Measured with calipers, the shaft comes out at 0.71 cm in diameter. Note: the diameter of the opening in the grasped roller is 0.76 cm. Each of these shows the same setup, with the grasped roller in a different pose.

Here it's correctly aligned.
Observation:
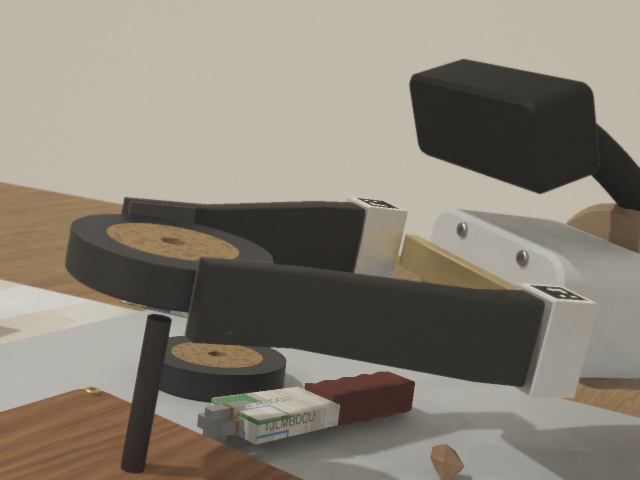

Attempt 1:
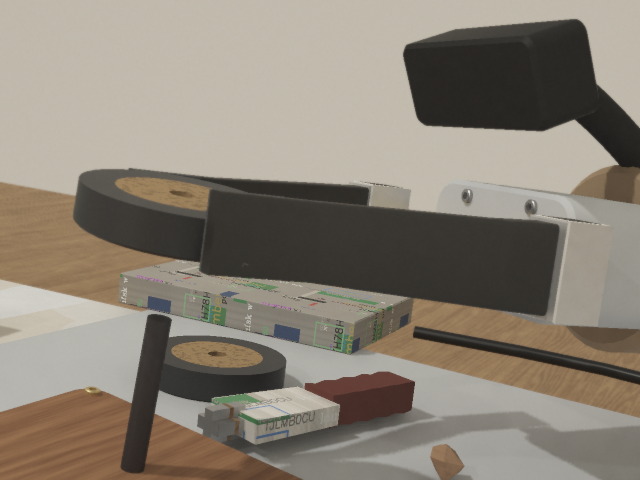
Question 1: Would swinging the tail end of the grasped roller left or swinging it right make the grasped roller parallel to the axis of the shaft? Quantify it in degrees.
0°

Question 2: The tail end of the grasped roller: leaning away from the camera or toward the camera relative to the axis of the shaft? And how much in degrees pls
0°

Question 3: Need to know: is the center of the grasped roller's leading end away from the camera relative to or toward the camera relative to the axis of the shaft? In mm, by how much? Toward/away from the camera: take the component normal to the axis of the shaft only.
toward, 0.1 mm

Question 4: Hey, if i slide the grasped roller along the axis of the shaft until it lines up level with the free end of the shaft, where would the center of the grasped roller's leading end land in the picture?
[159, 318]

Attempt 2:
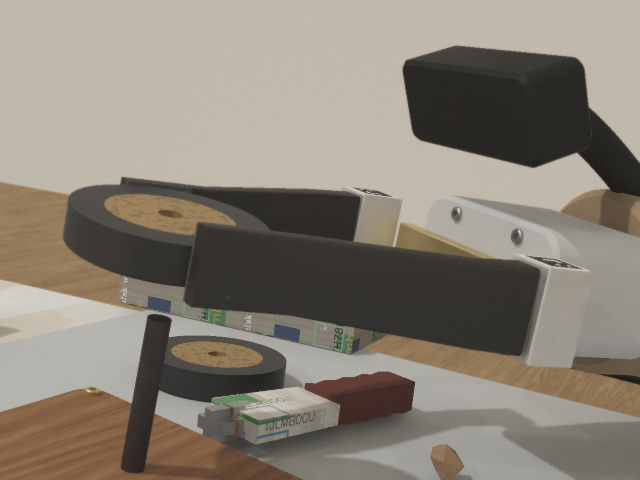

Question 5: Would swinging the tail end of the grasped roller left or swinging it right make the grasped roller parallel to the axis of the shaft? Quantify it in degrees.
0°

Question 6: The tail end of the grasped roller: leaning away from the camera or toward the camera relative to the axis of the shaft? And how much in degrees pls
toward, 3°

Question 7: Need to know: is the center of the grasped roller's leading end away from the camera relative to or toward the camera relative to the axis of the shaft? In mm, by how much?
away, 3.6 mm

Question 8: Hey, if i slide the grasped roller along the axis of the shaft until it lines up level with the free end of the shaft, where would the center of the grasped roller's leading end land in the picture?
[152, 313]

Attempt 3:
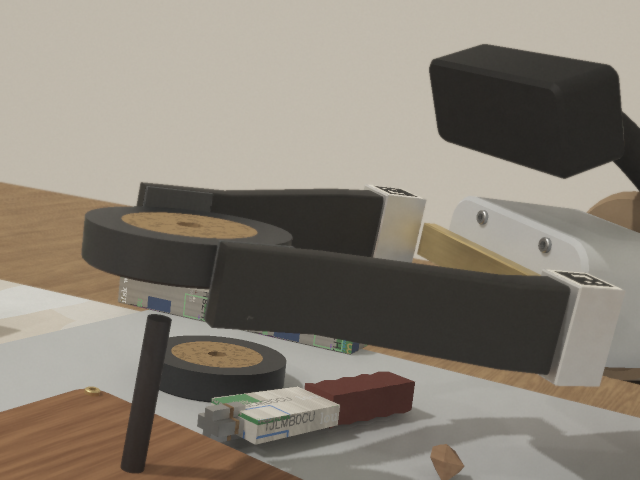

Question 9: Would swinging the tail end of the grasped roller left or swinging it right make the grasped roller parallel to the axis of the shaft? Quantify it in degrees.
right, 4°

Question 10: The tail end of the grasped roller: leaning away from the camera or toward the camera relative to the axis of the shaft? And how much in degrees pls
away, 3°

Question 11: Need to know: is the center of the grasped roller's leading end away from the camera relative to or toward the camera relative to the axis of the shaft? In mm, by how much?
toward, 5.1 mm

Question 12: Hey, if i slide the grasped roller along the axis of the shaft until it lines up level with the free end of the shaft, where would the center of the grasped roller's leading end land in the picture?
[174, 326]

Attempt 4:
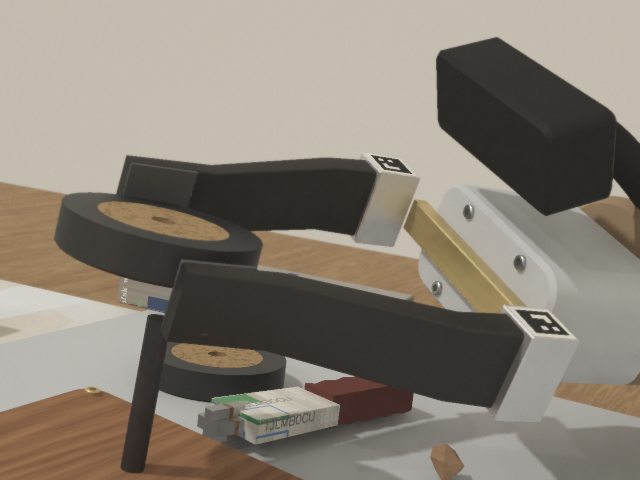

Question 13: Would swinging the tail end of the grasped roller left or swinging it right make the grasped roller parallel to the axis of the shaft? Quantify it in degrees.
left, 3°

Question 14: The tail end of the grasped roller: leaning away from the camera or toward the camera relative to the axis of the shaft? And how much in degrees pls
away, 1°

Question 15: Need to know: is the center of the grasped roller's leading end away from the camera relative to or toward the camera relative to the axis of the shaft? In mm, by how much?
away, 1.0 mm

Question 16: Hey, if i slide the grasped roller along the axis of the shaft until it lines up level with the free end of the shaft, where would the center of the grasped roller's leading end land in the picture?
[145, 314]

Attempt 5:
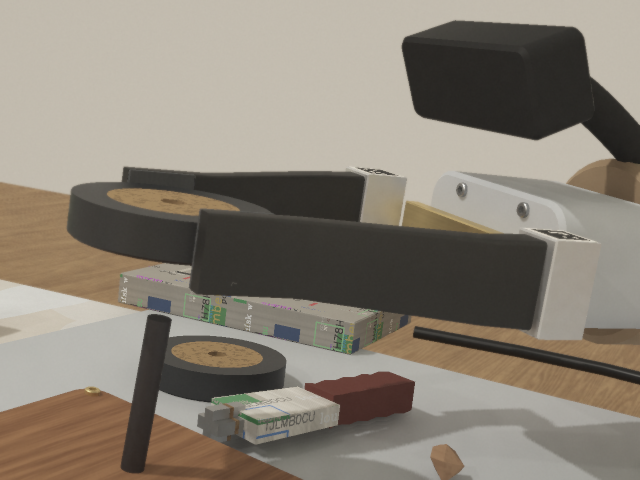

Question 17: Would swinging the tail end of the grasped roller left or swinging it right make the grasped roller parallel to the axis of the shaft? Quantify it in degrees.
right, 3°

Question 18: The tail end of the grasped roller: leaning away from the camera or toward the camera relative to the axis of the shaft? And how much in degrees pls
away, 2°

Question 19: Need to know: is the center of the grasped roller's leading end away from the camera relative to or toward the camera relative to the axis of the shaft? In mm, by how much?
away, 3.1 mm

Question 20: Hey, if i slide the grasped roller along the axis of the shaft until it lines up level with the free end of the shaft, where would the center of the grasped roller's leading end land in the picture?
[155, 314]

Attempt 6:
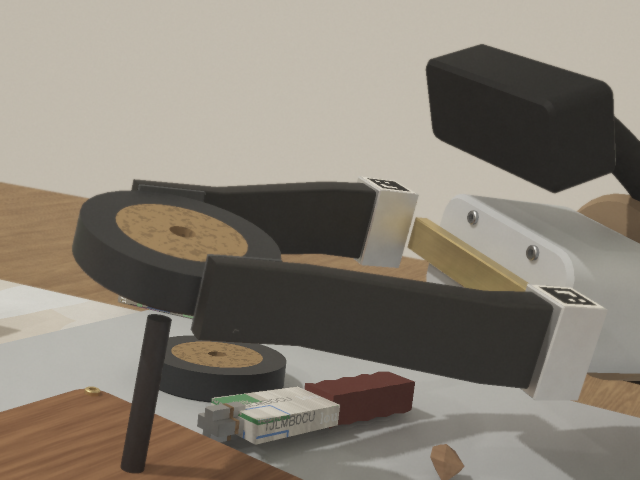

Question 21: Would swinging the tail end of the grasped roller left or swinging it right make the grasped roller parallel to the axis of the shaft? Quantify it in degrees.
left, 4°

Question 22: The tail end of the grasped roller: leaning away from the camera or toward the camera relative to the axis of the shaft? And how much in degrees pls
toward, 9°

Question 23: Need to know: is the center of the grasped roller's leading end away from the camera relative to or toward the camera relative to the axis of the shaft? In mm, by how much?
toward, 0.6 mm

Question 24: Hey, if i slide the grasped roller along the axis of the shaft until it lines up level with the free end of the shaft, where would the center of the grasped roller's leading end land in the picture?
[163, 319]

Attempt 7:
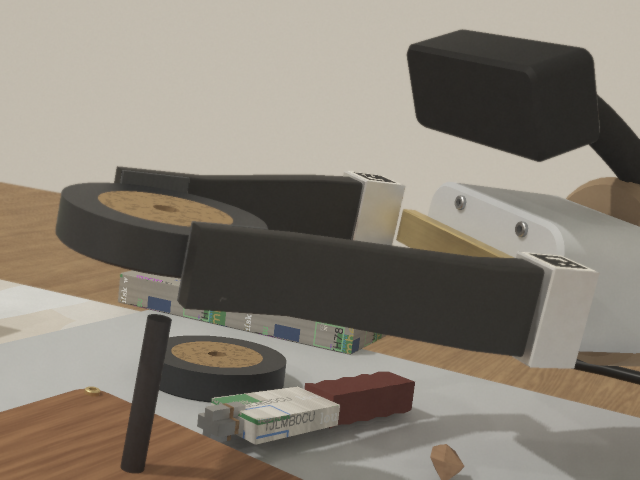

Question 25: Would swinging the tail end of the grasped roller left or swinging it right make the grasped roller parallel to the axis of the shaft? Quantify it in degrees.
0°

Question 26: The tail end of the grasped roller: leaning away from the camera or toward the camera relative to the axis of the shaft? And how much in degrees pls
0°

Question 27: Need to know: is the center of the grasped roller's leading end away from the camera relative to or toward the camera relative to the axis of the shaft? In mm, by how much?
toward, 3.1 mm

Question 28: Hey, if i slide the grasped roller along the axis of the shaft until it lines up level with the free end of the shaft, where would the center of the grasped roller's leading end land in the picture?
[146, 319]
